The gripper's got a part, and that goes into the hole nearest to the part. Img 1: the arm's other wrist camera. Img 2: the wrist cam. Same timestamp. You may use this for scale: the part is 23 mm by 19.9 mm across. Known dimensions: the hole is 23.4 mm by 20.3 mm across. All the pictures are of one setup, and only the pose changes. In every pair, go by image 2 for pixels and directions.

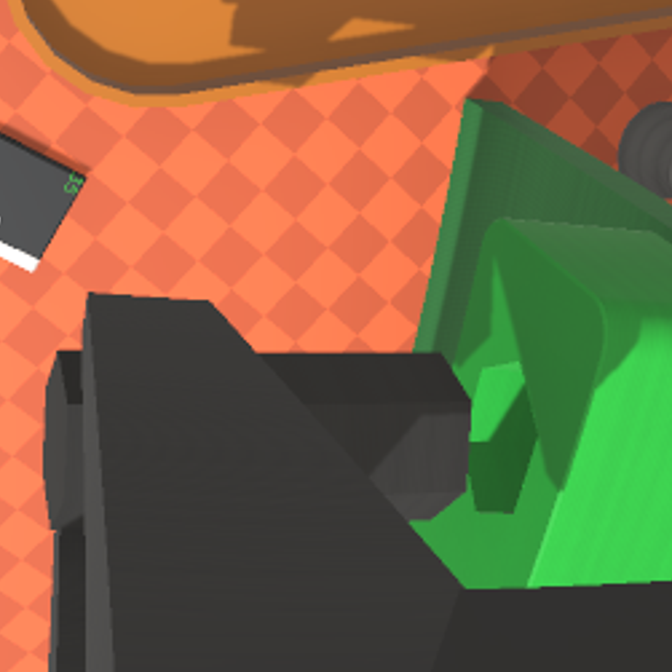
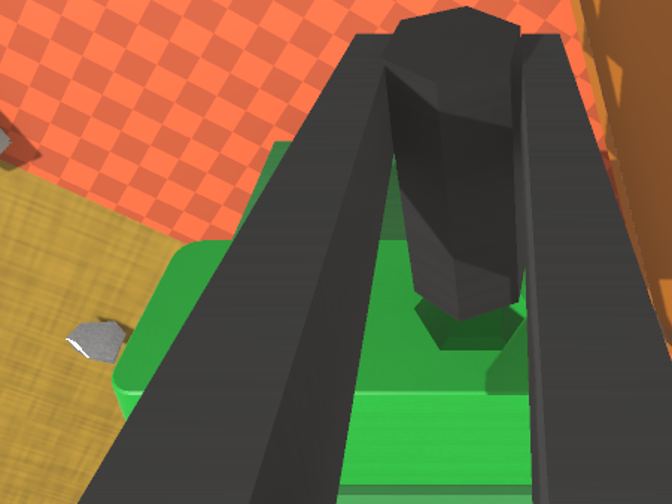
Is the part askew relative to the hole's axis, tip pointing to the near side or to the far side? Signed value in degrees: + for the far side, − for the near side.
3
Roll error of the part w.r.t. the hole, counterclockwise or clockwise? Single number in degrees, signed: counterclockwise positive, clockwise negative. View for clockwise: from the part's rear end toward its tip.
21
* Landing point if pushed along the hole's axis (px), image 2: (472, 308)
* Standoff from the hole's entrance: 9.5 mm

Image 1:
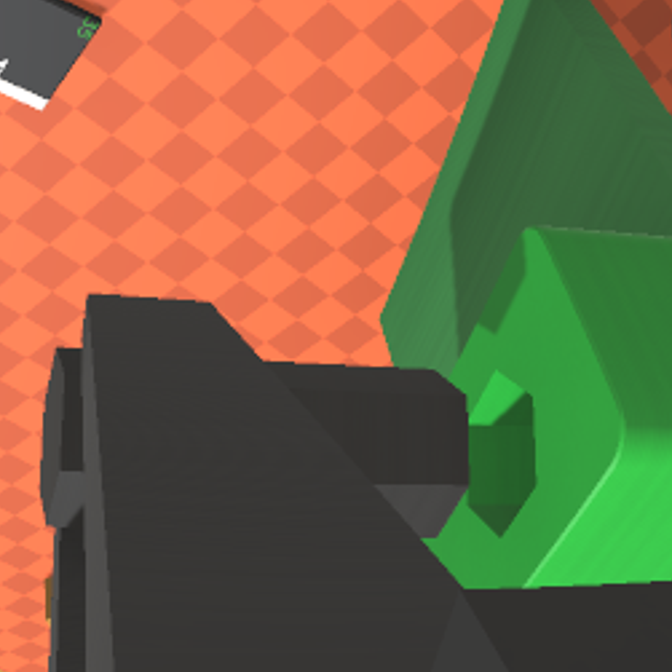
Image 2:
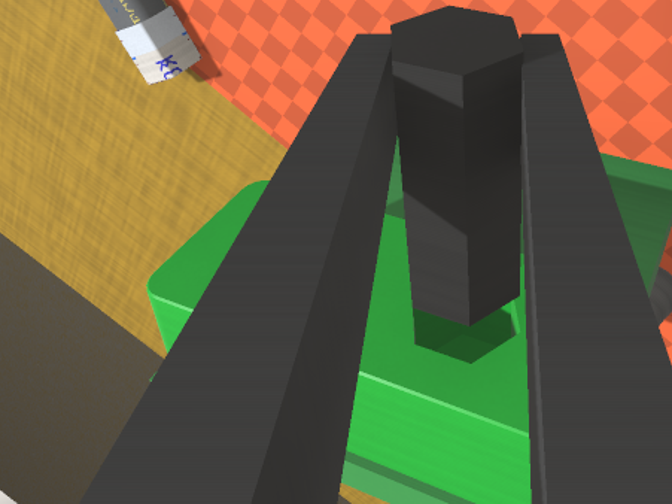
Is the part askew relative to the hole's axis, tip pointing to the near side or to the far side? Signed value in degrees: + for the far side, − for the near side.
0
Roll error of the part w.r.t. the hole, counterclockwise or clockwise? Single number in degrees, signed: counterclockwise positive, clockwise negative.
0
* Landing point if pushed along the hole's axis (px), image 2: (464, 314)
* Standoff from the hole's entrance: 9.8 mm
